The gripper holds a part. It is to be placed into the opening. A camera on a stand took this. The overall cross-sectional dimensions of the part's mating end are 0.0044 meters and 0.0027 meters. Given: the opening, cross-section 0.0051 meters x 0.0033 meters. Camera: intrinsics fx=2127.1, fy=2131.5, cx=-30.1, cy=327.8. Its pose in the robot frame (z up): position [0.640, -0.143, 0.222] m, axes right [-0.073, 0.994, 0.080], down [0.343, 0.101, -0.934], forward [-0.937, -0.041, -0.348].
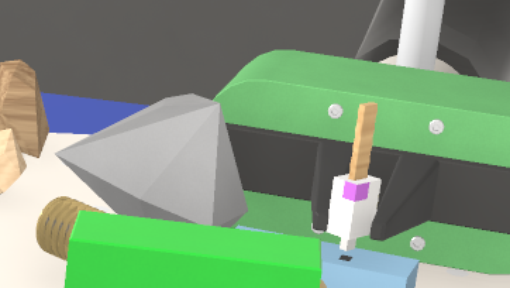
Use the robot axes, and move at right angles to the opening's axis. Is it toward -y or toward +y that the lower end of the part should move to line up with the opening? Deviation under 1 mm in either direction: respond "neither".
neither
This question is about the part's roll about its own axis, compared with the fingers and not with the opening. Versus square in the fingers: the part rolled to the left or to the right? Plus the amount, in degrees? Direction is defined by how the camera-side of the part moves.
Can't tell exactly from this view: somewhere between 45 degrees left and 2 degrees right. I'd look again from closer, or from another side.
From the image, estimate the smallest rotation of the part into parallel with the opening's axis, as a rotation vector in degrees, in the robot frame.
[0, 0, 0]
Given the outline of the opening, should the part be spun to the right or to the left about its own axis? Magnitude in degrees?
Unclear from this view: probably between 18 degrees right and 65 degrees right. A closer look or another angle would help.
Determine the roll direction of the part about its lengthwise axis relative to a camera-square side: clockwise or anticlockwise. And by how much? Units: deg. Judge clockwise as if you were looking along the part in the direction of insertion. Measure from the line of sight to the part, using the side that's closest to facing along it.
Unclear from this view: somewhere between 60 degrees clockwise and 13 degrees clockwise. A closer look or another angle would help.
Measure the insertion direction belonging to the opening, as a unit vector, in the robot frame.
[0.00, 0.00, -1.00]
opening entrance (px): x=345, y=258
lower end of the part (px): x=347, y=248
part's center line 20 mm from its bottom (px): x=356, y=188
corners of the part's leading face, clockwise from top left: x=339, y=248, x=348, y=246, x=354, y=249, x=346, y=251
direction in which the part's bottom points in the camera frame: [-0.08, 0.93, 0.35]
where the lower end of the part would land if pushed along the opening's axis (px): x=345, y=257
